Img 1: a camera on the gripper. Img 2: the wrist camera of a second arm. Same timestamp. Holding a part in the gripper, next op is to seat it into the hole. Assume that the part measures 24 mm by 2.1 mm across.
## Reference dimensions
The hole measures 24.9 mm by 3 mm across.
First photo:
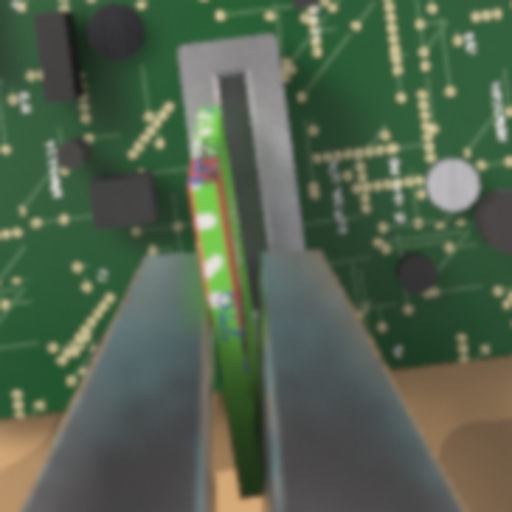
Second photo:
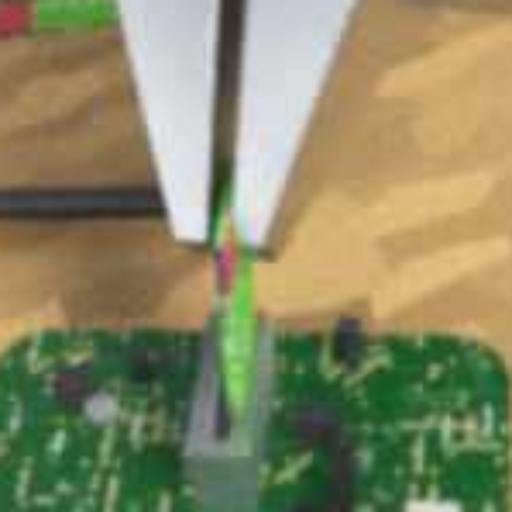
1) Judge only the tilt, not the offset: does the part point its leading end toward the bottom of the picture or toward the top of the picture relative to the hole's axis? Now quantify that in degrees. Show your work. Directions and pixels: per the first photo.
Leading end at (227, 219)
30 mm back along its center line: (228, 332)
If it were straight, that would be at (224, 290)
The difference has a component of 43.0 px toward the bottom of the picture
At about 13.55 px/mm, that's 43.0 / 13.55 = 3.2 mm
Its back end leans asin(3.2 / 30) = 6° that way, so its leading end points toward the top of the picture
Answer: 6° up
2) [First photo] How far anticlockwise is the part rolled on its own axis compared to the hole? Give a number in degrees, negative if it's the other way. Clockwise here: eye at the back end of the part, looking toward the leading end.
+1
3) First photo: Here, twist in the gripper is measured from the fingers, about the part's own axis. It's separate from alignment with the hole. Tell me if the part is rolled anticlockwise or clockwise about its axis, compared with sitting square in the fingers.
anticlockwise
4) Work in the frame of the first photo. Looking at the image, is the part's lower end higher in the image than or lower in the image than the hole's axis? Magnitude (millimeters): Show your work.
Leading end at (227, 219), hole at (246, 193)
Gap along the axis ≈ 1.4 mm
Pushed straight in, it lands at (228, 217)
Its miss has a component of 24.4 px toward the bottom of the picture
Scale that way ≈ 9.59 px/mm
Offset = 24.4 / 9.59 = 2.5 mm
Answer: 2.5 mm lower
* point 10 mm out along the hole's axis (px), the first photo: (247, 208)
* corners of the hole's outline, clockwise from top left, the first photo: (216, 76), (245, 73), (276, 309), (248, 313)
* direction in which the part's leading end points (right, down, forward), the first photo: [0.01, -0.11, 0.99]
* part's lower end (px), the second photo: (243, 363)
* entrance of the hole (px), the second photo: (228, 379)
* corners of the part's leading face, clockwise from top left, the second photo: (243, 317), (256, 317), (242, 413), (229, 413)
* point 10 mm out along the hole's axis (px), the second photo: (222, 336)
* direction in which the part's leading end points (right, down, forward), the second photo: [0.00, 0.76, 0.65]
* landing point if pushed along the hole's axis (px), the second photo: (243, 369)
